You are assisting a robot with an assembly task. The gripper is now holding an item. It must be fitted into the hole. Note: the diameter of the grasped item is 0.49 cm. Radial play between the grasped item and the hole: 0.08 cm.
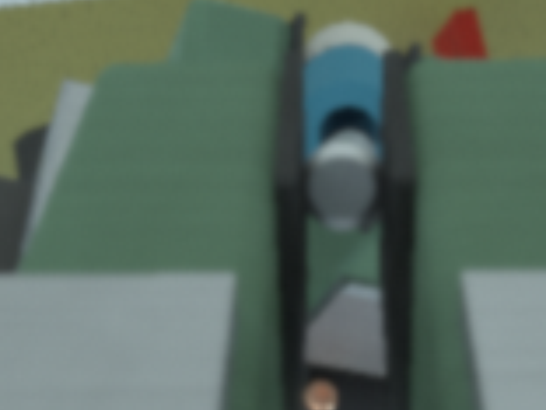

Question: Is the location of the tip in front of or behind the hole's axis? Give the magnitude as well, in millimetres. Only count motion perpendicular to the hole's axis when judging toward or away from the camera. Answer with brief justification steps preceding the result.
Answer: Tip at (350,157), hole at (348,134)
Gap along the axis ≈ 9.9 mm
Pushed straight in, it lands at (349,122)
Its miss has a component of 11.9 px toward the viewer
Scale that way ≈ 8.94 px/mm
Offset = 11.9 / 8.94 = 1.3 mm
So: in front, 1.3 mm
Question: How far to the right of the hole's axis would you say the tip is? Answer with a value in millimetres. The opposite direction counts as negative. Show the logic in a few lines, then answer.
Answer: Tip at (350,157), hole at (348,134)
Gap along the axis ≈ 9.9 mm
Pushed straight in, it lands at (349,122)
Its miss has a component of 0.8 px to the right
Scale that way ≈ 9.51 px/mm
Offset = 0.8 / 9.51 = 0.1 mm
So: 0.1
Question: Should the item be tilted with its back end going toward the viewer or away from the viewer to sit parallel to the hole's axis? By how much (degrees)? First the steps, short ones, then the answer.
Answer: Tip at (350,157)
30 mm back along its center line: (345,172)
If it were straight, that would be at (353,306)
The difference has a component of 124.7 px toward the viewer
At about 12.5 px/mm, that's 124.7 / 12.5 = 10.0 mm
Its back end leans asin(10.0 / 30) = 19° that way, so its tip points away from the viewer
So: away, 19°
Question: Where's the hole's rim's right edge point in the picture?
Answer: (379,133)
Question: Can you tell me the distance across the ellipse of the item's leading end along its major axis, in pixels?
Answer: 37 px
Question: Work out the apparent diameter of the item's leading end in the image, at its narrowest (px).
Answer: 37 px
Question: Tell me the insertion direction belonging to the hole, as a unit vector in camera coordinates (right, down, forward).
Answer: [0.02, -0.37, 0.93]
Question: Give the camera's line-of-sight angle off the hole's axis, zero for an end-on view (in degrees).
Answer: 20°
